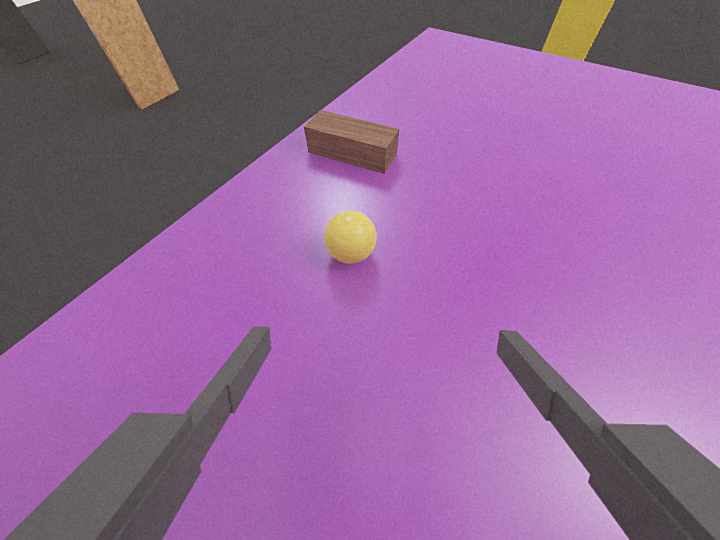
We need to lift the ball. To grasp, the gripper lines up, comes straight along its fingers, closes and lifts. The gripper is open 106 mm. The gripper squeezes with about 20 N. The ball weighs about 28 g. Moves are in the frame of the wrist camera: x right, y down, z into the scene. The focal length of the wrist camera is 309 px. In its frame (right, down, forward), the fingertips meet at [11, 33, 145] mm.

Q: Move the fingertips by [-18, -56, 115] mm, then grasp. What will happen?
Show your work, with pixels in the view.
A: Open fingertips: [289, 242] and [415, 243]
Their height above the table: 23 mm
Way in: clear.
The fingers overlap it by 16 mm from their tips.
Width at the pads: 42 mm
Once gripped, the pads press on it about 20° from head-on.
Weight: about 28 g
Center of mass: [350, 237]
The pads can hold that.
Answer: It's held firmly, and lifts cleanly.
